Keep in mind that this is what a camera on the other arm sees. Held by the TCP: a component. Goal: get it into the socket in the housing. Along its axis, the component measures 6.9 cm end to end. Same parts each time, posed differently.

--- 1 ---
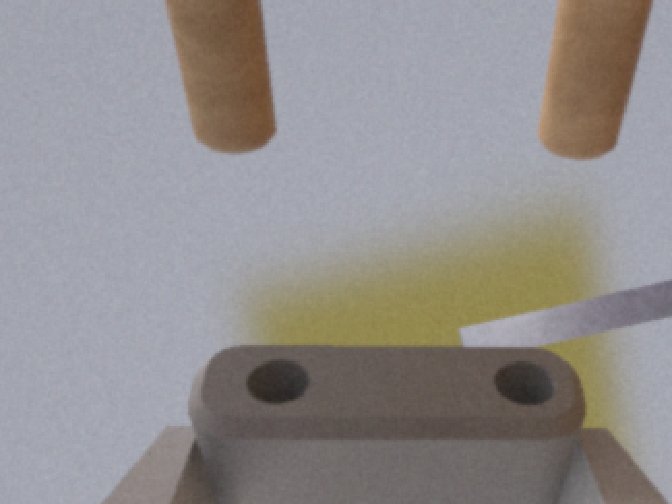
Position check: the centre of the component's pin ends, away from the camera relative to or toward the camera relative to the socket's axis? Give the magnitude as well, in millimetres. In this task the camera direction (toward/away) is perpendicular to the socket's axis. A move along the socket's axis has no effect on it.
0.0 mm

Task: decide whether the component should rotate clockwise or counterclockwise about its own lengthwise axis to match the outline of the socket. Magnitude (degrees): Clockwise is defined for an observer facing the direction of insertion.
0°

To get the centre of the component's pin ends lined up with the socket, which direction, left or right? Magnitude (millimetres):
0.0 mm

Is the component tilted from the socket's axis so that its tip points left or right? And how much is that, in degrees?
0°

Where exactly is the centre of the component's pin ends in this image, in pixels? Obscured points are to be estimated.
(407, 140)

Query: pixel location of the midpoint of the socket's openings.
(402, 382)

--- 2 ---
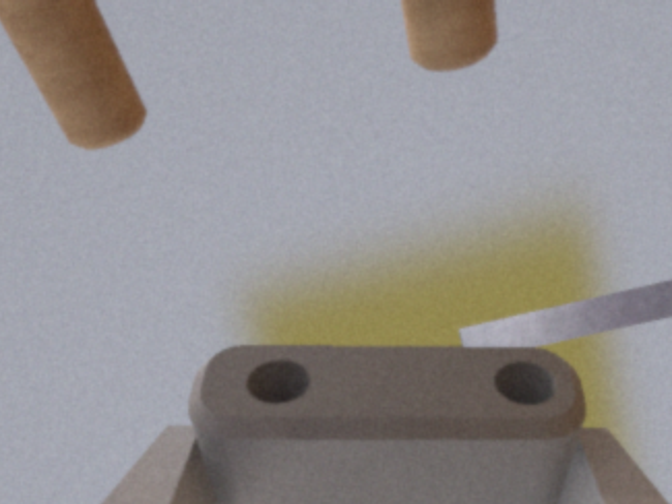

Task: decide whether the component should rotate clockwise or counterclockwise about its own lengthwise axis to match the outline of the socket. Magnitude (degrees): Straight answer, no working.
Clockwise, 1°

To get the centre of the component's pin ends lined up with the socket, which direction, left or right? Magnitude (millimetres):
Right, 10.7 mm

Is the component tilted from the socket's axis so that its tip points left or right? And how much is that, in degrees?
Right, 12°

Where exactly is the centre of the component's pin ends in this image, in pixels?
(277, 94)

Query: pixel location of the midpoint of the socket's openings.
(402, 382)

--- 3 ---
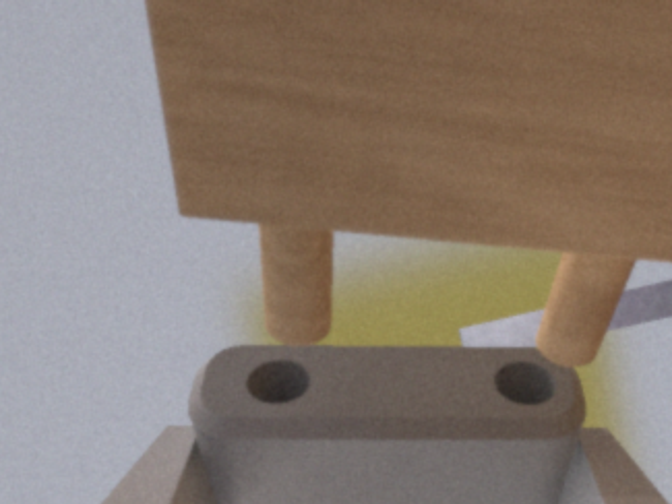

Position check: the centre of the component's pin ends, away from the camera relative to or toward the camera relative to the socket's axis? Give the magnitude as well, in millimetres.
Toward, 1.3 mm

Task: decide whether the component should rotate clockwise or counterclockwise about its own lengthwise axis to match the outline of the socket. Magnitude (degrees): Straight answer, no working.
0°

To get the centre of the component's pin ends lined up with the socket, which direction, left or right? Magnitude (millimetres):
Left, 3.4 mm

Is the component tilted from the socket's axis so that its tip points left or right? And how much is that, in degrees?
Left, 5°

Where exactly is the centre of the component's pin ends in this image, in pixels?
(434, 339)

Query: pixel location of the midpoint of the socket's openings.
(402, 382)

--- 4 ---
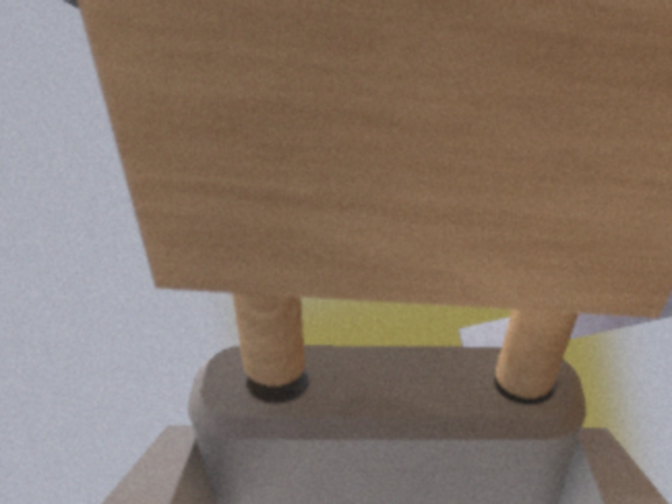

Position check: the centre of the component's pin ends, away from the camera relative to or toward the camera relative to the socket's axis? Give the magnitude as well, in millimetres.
Away, 0.1 mm

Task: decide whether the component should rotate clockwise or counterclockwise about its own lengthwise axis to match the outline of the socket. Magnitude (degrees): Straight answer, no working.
0°

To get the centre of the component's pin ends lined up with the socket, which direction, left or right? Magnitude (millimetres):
Right, 0.2 mm

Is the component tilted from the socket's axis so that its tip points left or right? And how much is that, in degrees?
Left, 4°

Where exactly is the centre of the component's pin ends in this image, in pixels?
(401, 373)

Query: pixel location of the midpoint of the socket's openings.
(402, 382)

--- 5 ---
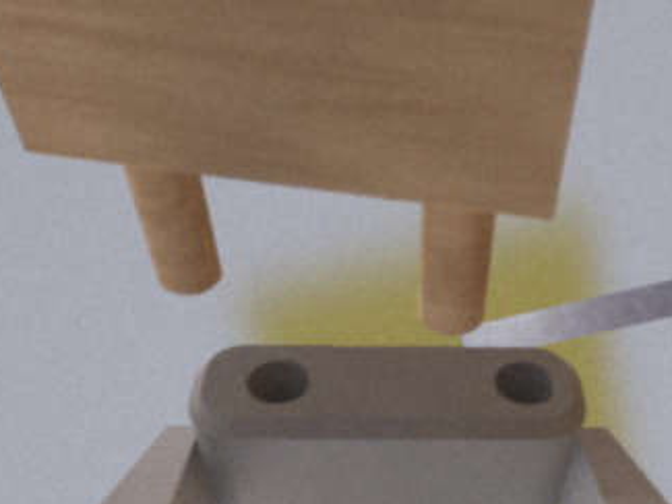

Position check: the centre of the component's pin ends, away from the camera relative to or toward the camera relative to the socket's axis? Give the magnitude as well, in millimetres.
Away, 2.6 mm

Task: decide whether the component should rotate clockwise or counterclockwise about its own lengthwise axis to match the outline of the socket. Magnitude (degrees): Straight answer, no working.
Counterclockwise, 14°

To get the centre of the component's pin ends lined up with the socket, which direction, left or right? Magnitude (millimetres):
Right, 9.2 mm

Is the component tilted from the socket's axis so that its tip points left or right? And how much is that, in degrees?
0°

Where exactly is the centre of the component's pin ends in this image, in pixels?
(318, 299)

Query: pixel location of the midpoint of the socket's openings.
(402, 382)

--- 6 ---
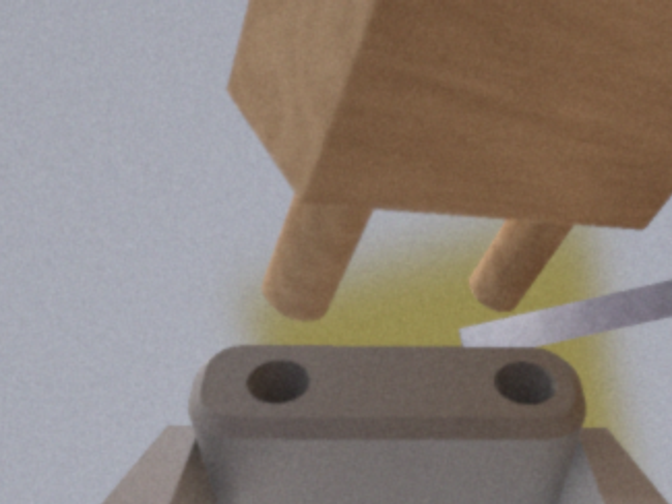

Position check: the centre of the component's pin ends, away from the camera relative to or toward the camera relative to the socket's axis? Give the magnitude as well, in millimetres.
Away, 5.8 mm

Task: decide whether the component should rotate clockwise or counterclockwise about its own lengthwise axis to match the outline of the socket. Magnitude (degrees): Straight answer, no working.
Clockwise, 32°

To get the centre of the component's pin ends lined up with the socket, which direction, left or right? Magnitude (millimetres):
Right, 0.1 mm

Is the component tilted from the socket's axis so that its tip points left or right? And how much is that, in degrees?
Left, 24°

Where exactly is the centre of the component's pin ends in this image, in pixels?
(403, 298)

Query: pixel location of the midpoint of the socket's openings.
(402, 382)

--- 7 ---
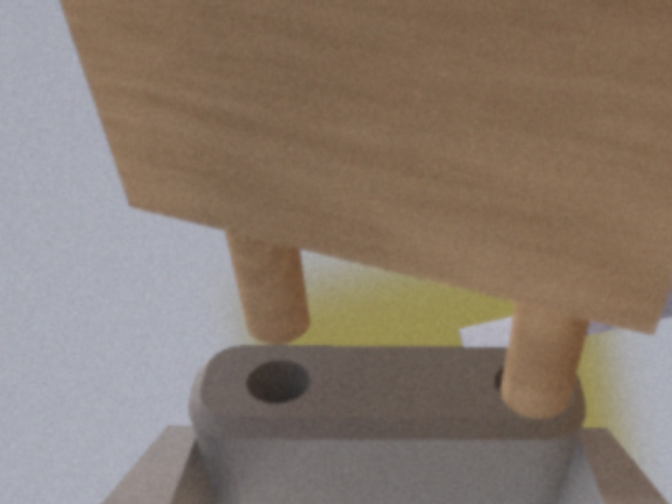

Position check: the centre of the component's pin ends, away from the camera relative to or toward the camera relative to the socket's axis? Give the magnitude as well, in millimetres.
Toward, 4.3 mm

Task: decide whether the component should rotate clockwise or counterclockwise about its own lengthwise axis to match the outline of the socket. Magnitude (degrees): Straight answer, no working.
Counterclockwise, 22°

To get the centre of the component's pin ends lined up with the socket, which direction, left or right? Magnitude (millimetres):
Right, 0.2 mm

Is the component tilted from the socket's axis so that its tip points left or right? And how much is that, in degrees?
Right, 1°

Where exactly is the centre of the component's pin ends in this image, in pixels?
(401, 361)

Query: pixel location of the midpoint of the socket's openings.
(402, 382)

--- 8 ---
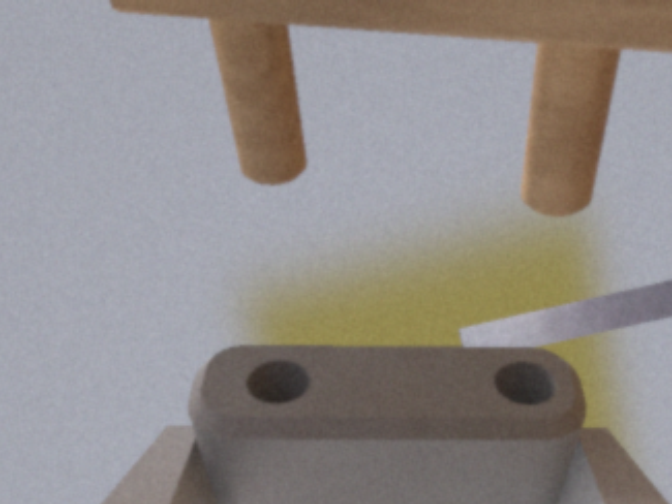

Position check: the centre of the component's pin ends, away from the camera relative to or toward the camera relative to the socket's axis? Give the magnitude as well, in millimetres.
Away, 7.2 mm

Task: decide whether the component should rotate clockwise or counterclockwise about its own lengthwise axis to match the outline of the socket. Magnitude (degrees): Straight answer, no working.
Counterclockwise, 14°

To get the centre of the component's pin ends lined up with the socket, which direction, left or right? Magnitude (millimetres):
Left, 0.4 mm

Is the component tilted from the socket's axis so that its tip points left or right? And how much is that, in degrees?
Right, 2°

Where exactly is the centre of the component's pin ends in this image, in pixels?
(410, 185)

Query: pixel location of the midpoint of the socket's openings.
(402, 382)
